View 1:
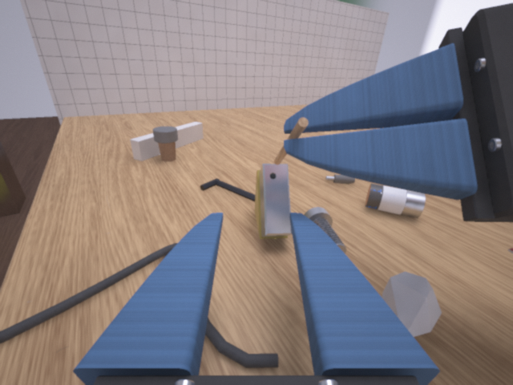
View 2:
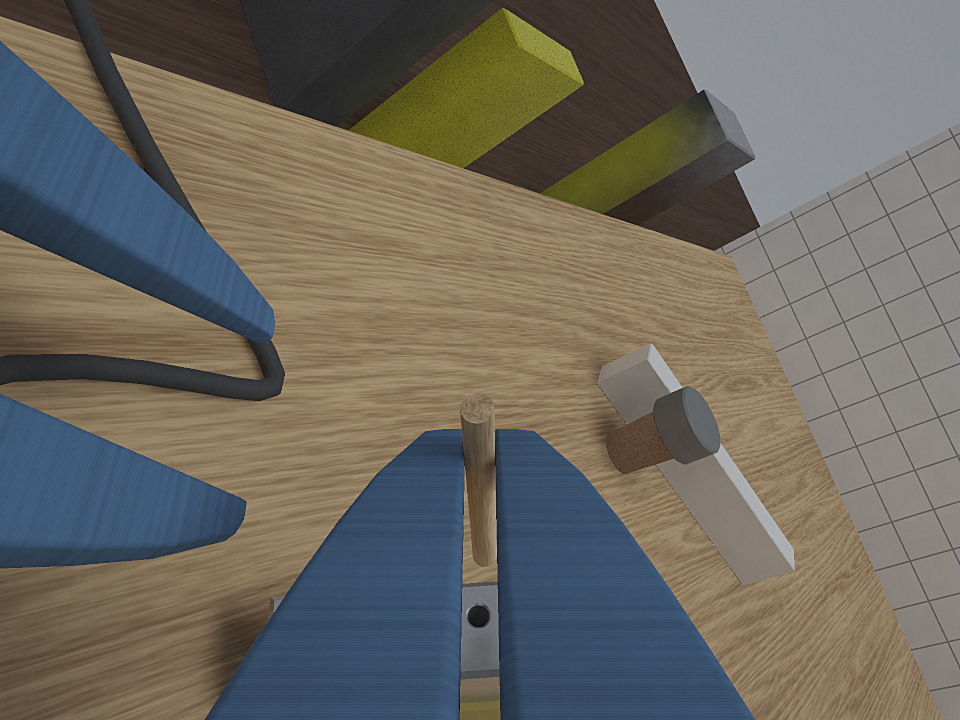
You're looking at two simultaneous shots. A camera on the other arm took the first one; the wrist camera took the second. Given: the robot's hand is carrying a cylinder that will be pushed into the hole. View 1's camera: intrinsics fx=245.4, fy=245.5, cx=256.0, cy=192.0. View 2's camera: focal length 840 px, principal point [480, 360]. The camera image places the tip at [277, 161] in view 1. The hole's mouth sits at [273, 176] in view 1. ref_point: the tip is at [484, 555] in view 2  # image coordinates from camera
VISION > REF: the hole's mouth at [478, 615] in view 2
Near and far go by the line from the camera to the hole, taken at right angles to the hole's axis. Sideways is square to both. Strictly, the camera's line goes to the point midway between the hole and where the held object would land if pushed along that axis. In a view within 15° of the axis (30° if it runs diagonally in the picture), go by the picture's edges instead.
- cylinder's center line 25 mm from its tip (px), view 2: [482, 504]

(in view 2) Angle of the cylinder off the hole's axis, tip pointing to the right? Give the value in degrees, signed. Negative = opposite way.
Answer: 1

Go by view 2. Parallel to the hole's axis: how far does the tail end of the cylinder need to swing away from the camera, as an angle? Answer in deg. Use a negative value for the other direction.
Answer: 1
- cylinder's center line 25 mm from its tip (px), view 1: [286, 148]
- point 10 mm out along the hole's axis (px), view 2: [478, 601]
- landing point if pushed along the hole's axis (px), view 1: [270, 174]

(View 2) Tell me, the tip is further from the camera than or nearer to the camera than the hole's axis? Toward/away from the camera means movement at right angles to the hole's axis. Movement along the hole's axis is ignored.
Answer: further

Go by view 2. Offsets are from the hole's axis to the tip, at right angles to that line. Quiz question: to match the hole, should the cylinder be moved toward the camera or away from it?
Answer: Toward it
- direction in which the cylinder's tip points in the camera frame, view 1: [-0.12, 0.19, 0.97]
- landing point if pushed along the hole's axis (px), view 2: [484, 604]
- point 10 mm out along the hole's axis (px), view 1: [275, 172]
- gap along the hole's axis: 31 mm
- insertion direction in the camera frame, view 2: [0.00, 0.56, 0.83]
